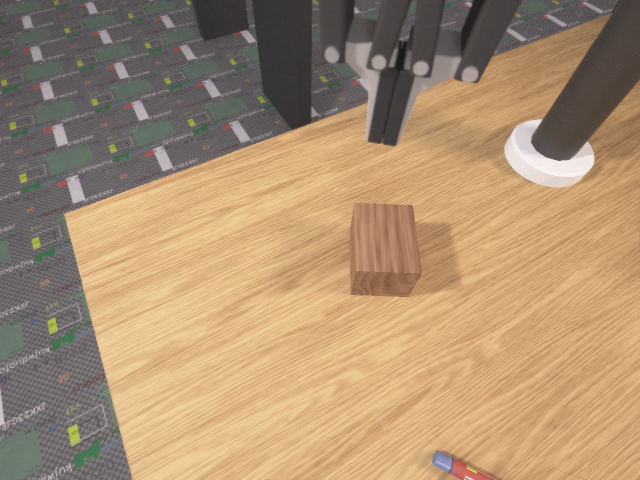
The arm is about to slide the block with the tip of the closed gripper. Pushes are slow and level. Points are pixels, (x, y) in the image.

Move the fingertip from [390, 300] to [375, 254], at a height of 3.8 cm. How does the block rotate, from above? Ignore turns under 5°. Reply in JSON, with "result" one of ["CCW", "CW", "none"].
{"result": "CW"}
